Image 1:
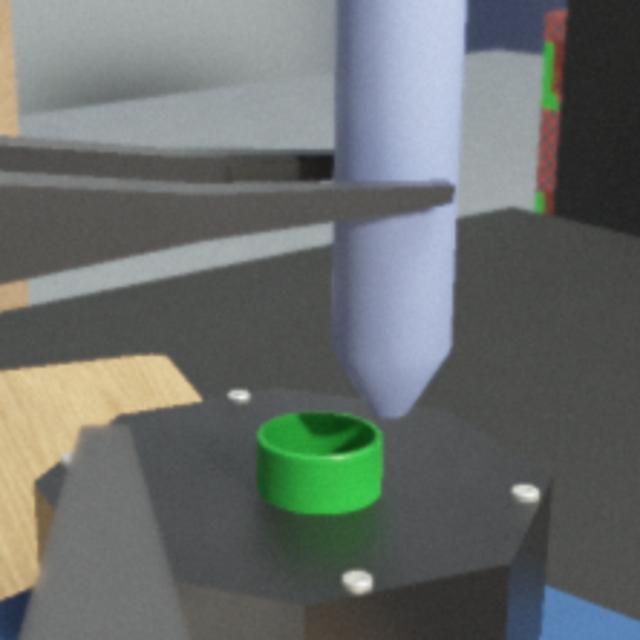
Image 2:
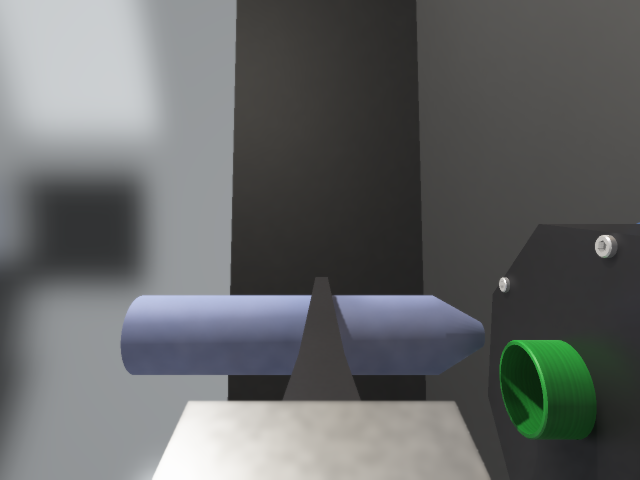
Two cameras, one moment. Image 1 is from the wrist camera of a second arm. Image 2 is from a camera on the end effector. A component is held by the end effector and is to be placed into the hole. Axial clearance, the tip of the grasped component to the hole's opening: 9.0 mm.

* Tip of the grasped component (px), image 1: (388, 410)
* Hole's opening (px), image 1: (319, 433)
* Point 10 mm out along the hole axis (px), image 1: (319, 394)
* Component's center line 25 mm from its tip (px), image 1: (391, 305)
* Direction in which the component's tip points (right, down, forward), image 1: [0.04, 0.94, 0.35]
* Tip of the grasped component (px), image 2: (479, 334)
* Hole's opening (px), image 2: (519, 387)
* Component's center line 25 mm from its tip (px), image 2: (406, 334)
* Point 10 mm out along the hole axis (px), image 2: (488, 387)
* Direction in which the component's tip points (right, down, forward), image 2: [1.00, 0.00, 0.00]
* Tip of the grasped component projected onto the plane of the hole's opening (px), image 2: (506, 334)
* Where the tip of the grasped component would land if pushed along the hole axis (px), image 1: (387, 447)
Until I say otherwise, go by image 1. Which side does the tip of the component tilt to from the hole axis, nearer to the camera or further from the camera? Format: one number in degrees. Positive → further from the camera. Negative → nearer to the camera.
0
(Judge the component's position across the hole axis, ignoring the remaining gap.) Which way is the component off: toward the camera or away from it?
Toward the camera, 7 mm.
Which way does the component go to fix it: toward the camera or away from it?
Away from the camera, 7 mm.
